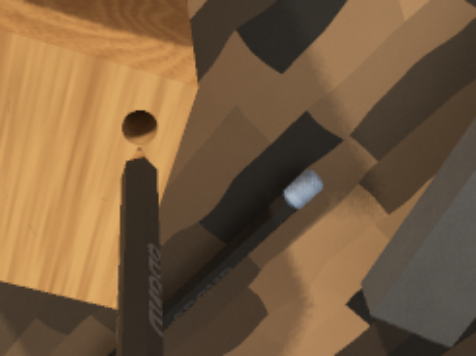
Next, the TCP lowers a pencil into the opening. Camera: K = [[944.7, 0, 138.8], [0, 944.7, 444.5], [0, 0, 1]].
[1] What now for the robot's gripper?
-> It's lined up and straight, so push it straight in.
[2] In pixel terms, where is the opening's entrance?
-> (139, 127)
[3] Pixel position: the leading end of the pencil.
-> (139, 149)
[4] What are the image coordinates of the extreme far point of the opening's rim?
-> (139, 145)
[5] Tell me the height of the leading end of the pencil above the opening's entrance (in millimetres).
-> 11.0 mm
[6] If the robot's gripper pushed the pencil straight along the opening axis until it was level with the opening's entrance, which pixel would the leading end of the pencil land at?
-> (139, 127)
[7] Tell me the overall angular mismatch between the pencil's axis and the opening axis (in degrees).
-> 0°
